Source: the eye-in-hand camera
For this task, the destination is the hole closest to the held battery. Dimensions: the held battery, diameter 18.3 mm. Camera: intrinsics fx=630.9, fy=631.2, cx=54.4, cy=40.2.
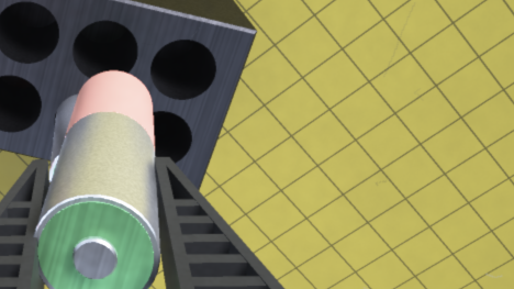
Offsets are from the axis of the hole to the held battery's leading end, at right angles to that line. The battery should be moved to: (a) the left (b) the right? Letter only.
a

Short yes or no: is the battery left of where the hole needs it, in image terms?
No

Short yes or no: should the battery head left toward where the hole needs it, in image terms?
Yes

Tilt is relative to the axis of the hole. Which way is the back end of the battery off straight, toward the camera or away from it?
Toward the camera, by 7°.

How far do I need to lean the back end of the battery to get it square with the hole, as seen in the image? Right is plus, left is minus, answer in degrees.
4°

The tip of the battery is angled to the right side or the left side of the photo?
It is angled to the right side.

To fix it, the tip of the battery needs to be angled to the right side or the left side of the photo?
It needs to be angled to the left side.

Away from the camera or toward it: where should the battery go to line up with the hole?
Toward it

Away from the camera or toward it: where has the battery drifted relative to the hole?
Away from it
